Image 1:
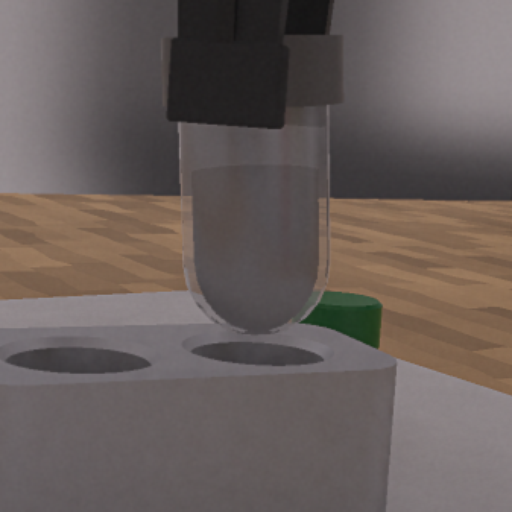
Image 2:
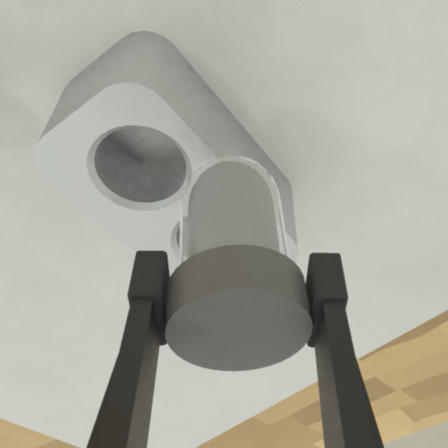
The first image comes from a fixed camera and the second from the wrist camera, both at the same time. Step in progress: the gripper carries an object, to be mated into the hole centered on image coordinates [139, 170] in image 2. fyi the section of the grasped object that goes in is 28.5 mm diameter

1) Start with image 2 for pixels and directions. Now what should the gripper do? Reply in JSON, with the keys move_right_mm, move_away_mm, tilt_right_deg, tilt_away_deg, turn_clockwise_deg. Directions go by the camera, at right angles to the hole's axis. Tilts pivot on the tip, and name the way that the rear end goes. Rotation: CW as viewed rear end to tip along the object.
{"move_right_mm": -27.4, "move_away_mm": 11.2, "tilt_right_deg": -4, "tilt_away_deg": -3, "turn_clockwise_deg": 0}
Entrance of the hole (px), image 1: [258, 347]
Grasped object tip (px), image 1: [258, 332]
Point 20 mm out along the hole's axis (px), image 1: [263, 258]
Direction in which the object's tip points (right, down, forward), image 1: [0.02, 0.99, 0.14]
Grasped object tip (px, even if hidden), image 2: [228, 173]
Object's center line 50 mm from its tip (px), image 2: [237, 309]
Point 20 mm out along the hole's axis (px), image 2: [130, 211]
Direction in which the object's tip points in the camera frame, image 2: [-0.05, -0.73, 0.68]
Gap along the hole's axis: 9.4 mm
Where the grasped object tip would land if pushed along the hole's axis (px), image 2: [229, 155]
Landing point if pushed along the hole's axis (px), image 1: [255, 379]
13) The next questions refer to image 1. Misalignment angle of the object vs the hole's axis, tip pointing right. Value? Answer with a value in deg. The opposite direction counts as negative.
5
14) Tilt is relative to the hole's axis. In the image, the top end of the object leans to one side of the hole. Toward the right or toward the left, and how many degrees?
Toward the left, 5°
